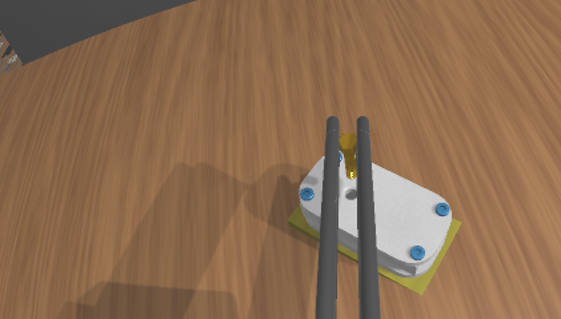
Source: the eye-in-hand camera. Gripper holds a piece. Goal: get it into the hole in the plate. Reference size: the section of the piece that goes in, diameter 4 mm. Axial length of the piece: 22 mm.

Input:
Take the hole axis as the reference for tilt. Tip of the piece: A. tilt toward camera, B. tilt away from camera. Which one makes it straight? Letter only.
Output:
A
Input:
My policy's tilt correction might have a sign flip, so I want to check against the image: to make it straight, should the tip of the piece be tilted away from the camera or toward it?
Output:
The tip should be tilted toward the camera.
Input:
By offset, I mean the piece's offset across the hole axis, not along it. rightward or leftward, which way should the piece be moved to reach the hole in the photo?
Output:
leftward
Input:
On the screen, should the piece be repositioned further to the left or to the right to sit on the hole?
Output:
It should be repositioned further to the left.
